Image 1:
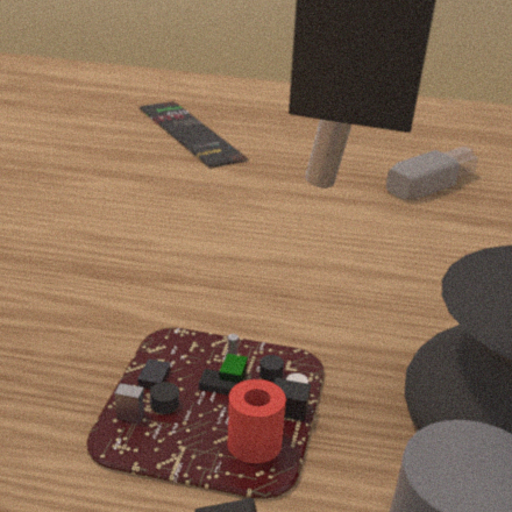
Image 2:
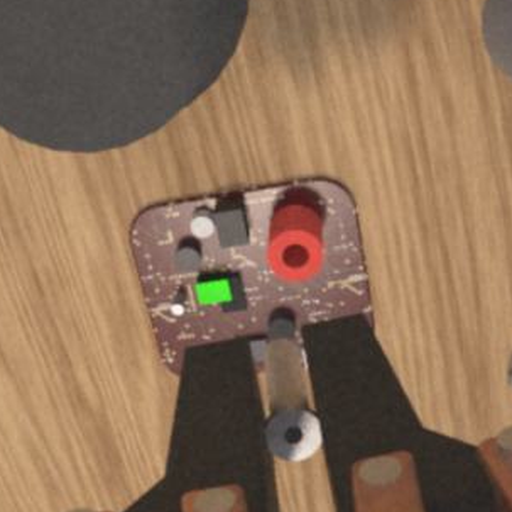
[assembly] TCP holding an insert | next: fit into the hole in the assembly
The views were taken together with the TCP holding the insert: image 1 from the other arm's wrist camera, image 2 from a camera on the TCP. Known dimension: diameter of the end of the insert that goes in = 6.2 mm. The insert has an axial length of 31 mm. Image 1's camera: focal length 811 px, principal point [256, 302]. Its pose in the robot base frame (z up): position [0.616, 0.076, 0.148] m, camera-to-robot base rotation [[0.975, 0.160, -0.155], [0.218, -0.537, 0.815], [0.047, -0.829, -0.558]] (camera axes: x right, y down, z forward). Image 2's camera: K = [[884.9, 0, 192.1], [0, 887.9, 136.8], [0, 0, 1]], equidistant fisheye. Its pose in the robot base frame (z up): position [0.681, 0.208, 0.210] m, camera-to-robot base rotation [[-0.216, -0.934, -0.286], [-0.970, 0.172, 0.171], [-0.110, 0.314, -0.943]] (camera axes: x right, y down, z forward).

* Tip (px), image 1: [319, 179]
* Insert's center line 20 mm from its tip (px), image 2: [288, 402]
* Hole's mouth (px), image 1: [257, 397]
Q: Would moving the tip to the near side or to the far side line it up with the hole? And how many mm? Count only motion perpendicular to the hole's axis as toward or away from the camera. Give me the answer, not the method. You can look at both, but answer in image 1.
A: 1 mm to the far side
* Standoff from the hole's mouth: 60 mm
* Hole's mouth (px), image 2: [295, 256]
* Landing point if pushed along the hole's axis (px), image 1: [297, 403]
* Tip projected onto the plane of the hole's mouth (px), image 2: [286, 219]
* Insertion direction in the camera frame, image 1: [-0.05, 0.83, 0.56]
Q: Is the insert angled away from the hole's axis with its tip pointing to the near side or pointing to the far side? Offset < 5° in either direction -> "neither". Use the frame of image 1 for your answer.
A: Far side
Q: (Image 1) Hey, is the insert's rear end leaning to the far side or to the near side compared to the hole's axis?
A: Near side
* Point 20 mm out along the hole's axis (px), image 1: [261, 331]
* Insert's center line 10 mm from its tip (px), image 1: [332, 136]
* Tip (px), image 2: [281, 354]
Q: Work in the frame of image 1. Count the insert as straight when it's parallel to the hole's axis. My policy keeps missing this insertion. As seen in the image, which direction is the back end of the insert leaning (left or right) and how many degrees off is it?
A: Right, 8 degrees
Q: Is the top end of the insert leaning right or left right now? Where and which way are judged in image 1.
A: Right
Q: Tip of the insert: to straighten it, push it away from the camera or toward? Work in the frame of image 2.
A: Toward
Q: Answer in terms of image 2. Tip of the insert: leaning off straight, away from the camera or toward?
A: Away
